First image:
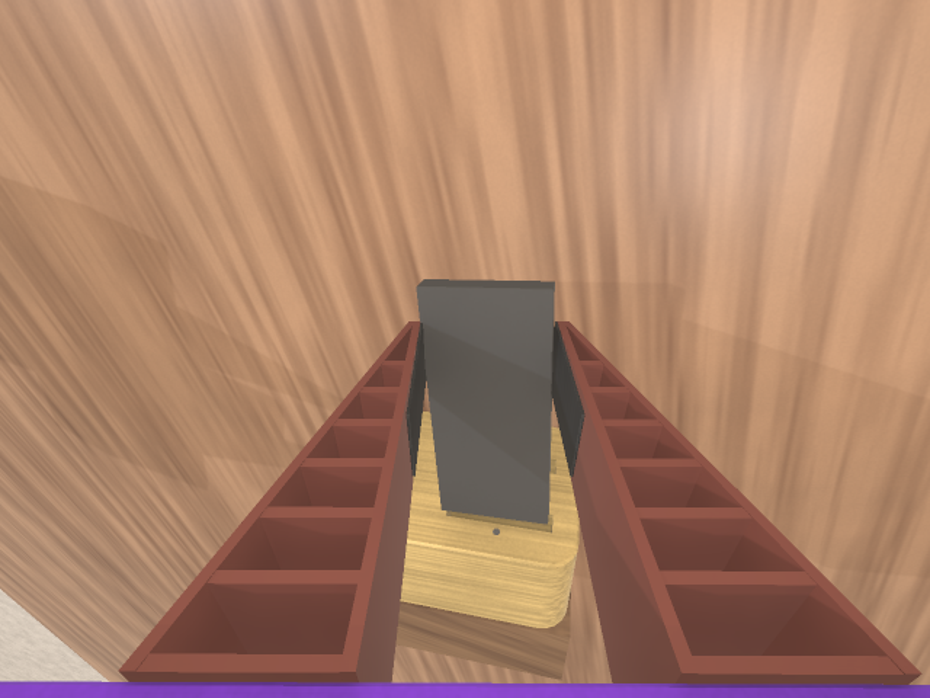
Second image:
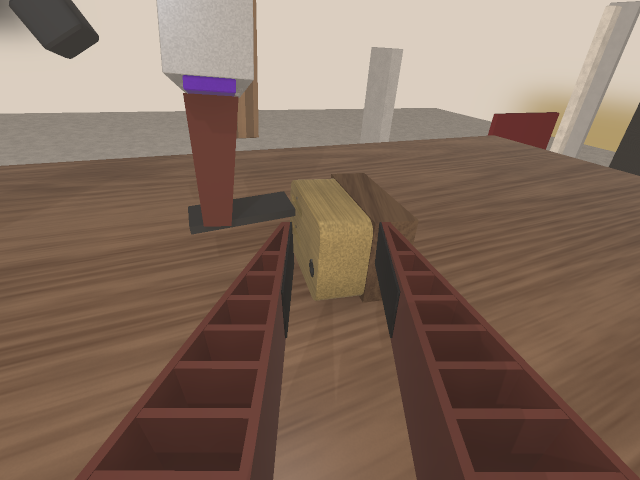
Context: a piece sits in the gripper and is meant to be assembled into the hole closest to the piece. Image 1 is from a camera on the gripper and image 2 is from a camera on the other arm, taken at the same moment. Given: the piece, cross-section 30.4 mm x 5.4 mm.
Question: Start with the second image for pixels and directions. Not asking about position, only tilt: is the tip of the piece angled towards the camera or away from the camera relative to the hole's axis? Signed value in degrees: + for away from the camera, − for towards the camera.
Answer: 1.2
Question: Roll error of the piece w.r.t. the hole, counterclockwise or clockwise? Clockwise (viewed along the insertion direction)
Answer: Clockwise
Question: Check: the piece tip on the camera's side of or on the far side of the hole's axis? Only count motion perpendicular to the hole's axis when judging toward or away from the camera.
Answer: Camera's side
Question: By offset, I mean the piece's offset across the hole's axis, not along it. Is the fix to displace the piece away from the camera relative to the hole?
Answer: Yes
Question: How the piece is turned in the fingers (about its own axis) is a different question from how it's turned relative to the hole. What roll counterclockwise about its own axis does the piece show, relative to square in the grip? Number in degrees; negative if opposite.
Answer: -13.2
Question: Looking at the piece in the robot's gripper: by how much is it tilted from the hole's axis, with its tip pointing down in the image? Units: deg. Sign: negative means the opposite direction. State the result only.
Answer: -6.7
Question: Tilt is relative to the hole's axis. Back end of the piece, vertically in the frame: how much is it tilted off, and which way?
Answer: 6.7°, down
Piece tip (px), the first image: (494, 510)
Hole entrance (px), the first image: (499, 515)
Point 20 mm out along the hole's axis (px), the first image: (500, 467)
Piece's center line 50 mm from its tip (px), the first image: (487, 355)
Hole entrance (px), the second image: (296, 205)
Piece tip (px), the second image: (289, 203)
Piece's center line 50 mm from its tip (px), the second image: (217, 215)
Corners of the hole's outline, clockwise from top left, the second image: (292, 193), (302, 210), (301, 219), (292, 201)
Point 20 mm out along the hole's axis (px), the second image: (269, 207)
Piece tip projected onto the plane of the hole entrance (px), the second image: (297, 202)
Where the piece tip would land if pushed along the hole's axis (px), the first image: (494, 522)
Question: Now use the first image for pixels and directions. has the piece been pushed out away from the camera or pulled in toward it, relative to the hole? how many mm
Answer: pulled in toward the camera, 3 mm
